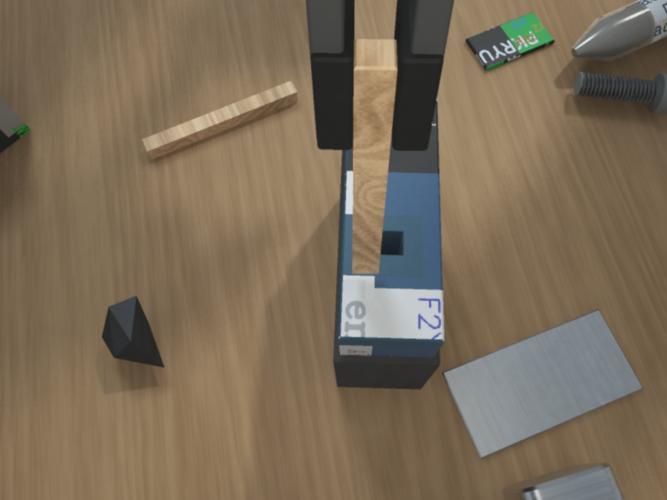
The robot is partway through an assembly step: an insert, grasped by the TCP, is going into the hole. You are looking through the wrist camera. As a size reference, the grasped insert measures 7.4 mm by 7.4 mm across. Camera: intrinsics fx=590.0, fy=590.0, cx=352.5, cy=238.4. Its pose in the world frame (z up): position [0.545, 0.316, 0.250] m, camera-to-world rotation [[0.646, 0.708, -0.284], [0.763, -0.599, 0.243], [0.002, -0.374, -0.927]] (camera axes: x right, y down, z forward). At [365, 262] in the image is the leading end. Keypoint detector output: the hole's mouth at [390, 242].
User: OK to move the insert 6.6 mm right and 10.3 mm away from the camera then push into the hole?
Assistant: No. Tilt the insert's top 8.0° toward the camera, pivoting on its leading end. Then make that move, and guide it straight in.

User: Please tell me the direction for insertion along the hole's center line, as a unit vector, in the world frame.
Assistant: [0.00, 0.00, -1.00]

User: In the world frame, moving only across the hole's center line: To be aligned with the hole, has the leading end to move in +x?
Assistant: No

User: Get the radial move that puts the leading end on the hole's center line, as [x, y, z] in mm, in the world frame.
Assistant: [-2.1, 12.1, 0.0]
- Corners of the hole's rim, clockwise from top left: [377, 230], [403, 231], [403, 255], [377, 254]
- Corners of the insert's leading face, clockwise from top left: [354, 252], [376, 252], [376, 273], [353, 272]
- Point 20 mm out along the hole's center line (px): [394, 215]
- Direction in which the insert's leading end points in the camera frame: [0.00, 0.50, 0.87]
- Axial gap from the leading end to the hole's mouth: 8.2 mm
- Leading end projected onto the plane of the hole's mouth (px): [364, 272]
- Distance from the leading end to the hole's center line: 12.3 mm
